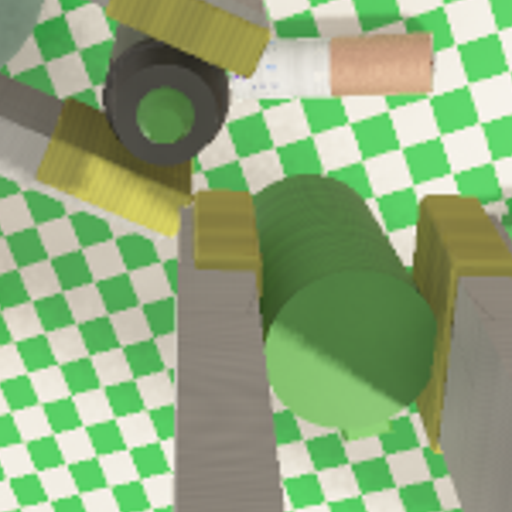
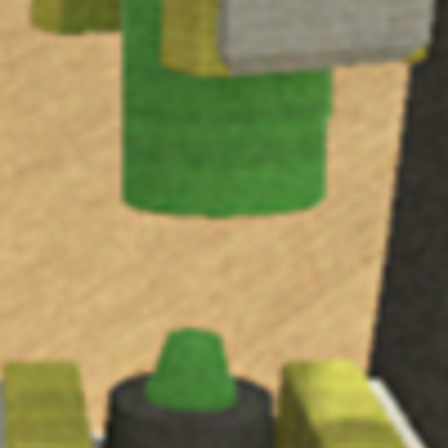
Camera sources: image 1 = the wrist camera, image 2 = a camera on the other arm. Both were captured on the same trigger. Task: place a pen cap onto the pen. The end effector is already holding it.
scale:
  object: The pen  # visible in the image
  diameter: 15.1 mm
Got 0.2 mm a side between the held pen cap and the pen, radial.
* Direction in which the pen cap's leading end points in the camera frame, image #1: [-0.05, -0.41, 0.91]
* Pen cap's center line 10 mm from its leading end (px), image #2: [224, 90]
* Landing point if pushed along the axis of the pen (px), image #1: [299, 225]
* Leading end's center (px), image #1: [303, 242]
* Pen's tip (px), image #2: [194, 335]
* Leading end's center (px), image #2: [222, 201]
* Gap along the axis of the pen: 6 mm
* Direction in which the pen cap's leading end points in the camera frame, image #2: [0.03, 0.95, 0.32]
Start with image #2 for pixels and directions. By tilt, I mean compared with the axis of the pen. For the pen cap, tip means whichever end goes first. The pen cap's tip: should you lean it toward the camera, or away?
away
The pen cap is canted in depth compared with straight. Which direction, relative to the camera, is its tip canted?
Toward the camera
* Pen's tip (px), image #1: [164, 126]
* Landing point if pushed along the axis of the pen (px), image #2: [219, 265]
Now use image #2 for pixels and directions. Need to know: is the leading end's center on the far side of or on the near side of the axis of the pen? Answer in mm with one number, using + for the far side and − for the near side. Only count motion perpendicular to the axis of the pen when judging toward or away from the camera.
22
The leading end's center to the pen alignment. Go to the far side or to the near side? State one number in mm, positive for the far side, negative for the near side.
-22
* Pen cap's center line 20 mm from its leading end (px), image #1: [332, 307]
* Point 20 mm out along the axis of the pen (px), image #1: [162, 177]
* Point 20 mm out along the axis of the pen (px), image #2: [207, 85]
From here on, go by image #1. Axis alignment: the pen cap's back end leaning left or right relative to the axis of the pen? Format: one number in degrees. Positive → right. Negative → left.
4.4
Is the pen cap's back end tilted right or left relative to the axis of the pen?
Right
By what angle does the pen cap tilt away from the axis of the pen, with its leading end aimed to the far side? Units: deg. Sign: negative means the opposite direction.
-0.6
